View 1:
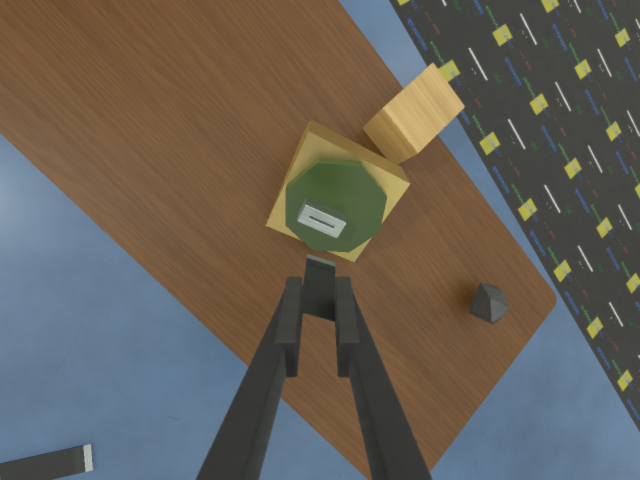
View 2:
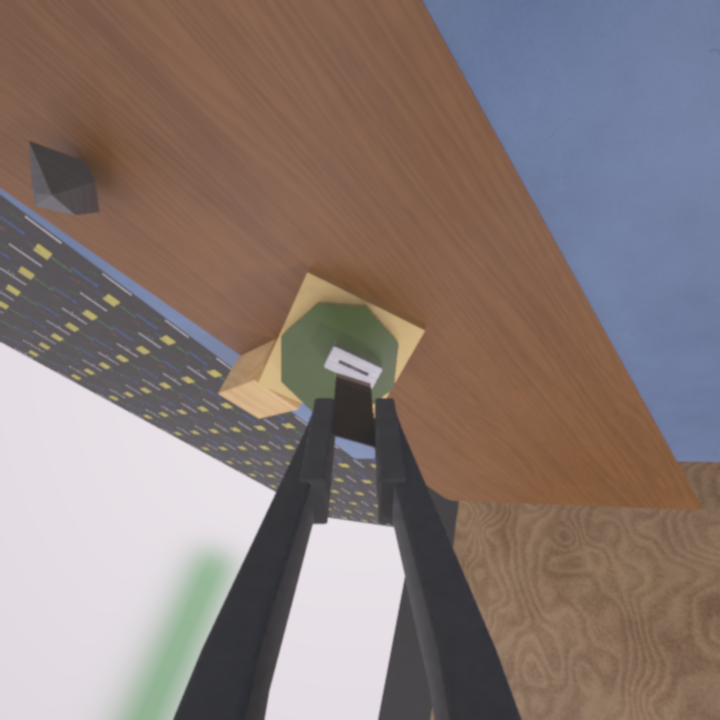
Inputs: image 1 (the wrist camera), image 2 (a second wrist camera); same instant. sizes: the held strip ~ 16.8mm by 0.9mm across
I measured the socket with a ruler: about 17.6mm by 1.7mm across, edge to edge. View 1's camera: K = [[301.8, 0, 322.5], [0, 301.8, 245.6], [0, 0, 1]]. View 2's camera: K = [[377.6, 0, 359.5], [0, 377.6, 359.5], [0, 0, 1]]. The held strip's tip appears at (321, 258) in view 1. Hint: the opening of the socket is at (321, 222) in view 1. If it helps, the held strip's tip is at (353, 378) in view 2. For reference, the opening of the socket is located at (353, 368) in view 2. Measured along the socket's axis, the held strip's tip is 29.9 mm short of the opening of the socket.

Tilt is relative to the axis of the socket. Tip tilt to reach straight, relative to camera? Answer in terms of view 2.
5° away from the camera.
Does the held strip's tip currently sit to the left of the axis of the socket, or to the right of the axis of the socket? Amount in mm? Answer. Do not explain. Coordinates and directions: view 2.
0.1 mm left
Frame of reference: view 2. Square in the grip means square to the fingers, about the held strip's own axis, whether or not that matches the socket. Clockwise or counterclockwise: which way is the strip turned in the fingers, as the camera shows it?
clockwise
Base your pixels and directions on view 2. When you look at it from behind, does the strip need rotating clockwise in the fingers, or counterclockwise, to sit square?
counterclockwise
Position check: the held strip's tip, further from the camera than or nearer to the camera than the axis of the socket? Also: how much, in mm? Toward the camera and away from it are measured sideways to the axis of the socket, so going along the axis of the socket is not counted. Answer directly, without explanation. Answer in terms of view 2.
6.4 mm nearer
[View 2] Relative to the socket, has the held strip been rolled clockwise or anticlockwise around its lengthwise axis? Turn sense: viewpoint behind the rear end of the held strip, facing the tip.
anticlockwise
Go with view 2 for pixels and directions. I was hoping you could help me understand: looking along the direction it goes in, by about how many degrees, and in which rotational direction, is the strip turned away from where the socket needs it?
6° counterclockwise
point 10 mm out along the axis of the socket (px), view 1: (321, 230)
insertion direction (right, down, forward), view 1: [0.01, -0.58, 0.82]
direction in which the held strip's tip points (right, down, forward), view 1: [0.03, -0.51, 0.86]
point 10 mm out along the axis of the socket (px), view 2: (353, 375)
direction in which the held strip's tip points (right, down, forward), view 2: [-0.03, -0.42, 0.91]
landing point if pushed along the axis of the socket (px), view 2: (353, 356)
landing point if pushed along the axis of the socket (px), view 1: (322, 230)
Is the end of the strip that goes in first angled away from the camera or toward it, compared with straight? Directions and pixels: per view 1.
away
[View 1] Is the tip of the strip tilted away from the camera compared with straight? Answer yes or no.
yes
